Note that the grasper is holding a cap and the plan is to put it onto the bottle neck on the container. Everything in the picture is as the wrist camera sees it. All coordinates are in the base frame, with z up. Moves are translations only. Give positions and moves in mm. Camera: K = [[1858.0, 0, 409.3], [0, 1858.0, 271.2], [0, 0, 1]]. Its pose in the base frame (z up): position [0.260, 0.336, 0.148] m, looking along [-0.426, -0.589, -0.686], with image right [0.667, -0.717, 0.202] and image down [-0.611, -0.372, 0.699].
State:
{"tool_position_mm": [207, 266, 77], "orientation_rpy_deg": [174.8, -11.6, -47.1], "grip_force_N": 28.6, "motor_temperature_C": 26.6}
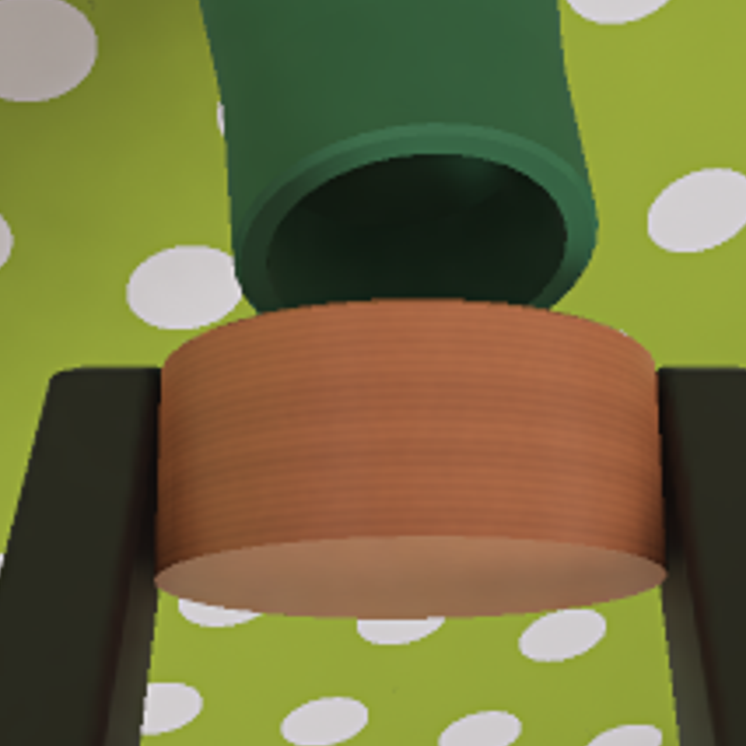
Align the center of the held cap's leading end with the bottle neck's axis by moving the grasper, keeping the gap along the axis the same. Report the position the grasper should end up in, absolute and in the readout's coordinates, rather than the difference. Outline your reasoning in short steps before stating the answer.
Now at [207, 266, 77]
Move by [0, -2, 0]
x: 207 + 0 = 207
y: 266 - 2 = 264
z: 77 + 0 = 77
Answer: [207, 264, 77]

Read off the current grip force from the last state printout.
28.6 N

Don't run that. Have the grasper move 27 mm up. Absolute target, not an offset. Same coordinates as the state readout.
[207, 266, 104]
